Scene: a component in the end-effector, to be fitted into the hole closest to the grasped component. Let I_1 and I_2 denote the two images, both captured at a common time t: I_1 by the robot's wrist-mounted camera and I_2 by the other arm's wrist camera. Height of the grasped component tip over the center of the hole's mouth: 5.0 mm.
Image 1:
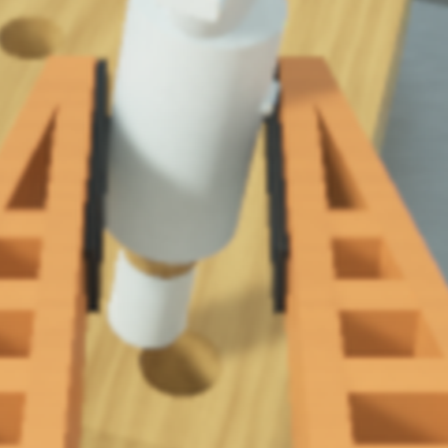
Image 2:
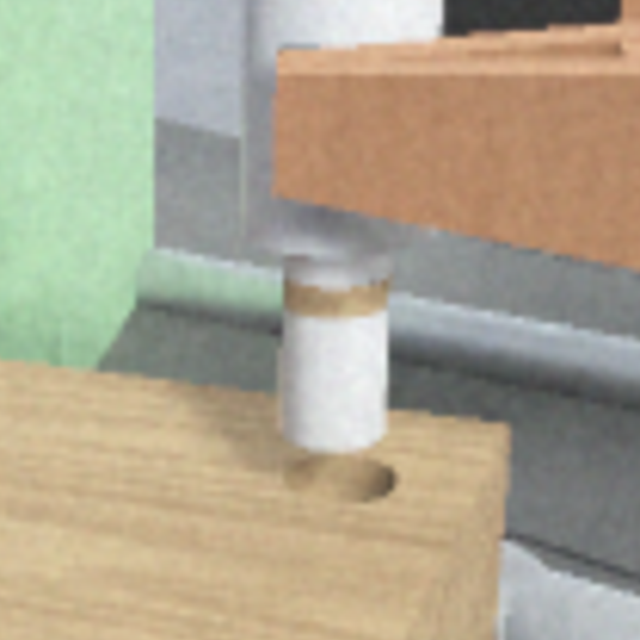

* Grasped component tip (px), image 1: (146, 319)
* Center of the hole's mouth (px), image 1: (180, 362)
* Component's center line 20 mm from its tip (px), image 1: (178, 159)
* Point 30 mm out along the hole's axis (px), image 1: (203, 123)
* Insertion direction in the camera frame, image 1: [-0.06, 0.81, 0.58]
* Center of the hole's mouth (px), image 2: (340, 478)
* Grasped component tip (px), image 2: (332, 433)
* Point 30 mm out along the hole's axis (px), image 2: (356, 54)
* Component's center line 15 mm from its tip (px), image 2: (336, 216)
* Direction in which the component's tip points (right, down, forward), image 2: [0.05, 0.92, 0.38]
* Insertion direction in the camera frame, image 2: [0.05, 0.89, 0.46]
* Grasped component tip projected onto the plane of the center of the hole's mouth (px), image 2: (330, 500)
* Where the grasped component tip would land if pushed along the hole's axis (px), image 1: (144, 355)
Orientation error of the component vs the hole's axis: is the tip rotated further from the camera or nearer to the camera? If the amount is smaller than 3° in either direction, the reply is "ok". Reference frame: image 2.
Nearer
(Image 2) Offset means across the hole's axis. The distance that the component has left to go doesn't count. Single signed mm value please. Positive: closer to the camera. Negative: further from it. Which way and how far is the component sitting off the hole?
3
